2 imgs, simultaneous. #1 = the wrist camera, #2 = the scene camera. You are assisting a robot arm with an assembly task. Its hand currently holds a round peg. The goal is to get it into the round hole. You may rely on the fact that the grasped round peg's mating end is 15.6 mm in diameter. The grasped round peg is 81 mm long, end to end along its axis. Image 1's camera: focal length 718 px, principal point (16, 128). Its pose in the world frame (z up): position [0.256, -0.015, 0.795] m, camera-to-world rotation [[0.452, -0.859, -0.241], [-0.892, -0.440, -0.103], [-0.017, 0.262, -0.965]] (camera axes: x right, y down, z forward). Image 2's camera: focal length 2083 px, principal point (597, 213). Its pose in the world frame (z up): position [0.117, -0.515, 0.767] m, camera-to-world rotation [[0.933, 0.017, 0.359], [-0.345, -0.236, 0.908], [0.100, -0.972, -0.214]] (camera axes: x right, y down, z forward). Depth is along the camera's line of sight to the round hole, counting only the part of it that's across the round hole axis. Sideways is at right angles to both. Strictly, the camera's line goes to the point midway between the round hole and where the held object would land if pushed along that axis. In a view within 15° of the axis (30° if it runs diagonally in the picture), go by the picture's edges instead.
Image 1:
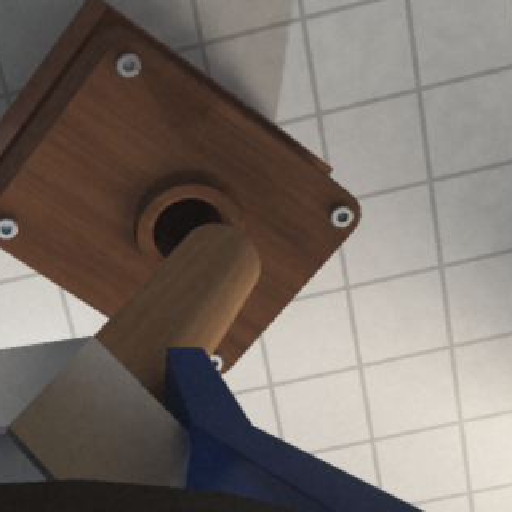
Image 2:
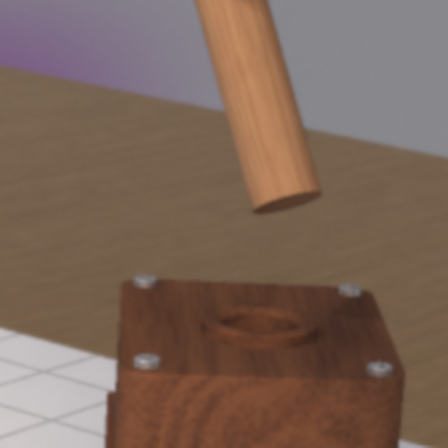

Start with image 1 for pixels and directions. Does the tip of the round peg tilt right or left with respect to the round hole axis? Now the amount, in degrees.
Right, 26°
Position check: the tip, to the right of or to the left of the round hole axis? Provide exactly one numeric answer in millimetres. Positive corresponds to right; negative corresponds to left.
2.7
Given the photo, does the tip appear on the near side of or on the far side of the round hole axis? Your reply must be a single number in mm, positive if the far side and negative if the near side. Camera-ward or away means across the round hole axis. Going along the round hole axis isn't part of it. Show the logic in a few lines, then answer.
Image 1: tip at (219, 261), round hole at (190, 234)
Image 2: tip at (287, 202), round hole at (260, 319)
Let g be the gap along the axis, d the offset away from image 1's camera, and s the offset to the right in image 1
s ≈ 2.7 mm
In image 1 it looks 7.1 mm out along the axis: 0.45 g + 0.89 d - 0.02 s = 7.1
In image 2 it looks 25.7 mm out along the axis: 0.96 g - 0.26 d - 0.1 s = 25.7
Solving: g = 25.7 mm, d = -5.0 mm
Answer: -5.0
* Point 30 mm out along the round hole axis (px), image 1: (223, 297)
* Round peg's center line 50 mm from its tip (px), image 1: (116, 396)
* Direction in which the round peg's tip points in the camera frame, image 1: [0.52, -0.23, 0.82]
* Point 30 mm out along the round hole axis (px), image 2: (269, 186)
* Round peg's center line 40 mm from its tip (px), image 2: (239, 31)
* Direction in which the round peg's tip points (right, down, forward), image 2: [0.29, 0.95, -0.14]
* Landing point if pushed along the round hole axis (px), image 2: (279, 315)
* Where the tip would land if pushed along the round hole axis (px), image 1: (191, 212)
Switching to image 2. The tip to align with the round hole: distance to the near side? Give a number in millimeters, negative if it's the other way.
3.6
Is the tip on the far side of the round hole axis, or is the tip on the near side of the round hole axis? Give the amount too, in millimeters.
Far side, 3.6 mm
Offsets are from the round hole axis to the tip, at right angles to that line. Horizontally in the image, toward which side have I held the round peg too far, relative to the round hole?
The right.
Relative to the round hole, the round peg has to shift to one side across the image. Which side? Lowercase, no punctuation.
left
